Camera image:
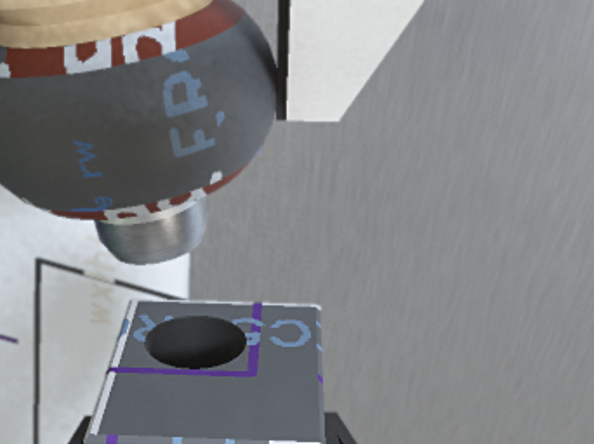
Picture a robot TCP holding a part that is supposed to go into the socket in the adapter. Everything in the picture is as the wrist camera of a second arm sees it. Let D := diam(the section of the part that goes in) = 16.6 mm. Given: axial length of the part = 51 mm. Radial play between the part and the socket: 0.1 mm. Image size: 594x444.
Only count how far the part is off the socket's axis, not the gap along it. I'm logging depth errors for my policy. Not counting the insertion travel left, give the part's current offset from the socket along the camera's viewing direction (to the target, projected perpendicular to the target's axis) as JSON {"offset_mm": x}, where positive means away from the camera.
{"offset_mm": -6.2}
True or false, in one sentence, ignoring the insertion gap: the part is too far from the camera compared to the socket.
False, it is not too far from the camera.
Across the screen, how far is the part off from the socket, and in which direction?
5.4 mm to the left
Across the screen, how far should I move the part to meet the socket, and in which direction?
5.4 mm to the right
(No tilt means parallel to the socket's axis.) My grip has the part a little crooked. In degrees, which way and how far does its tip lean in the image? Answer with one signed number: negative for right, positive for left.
-9°
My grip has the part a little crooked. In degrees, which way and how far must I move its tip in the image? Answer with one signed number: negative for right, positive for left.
9°
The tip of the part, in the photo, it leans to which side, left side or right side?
right
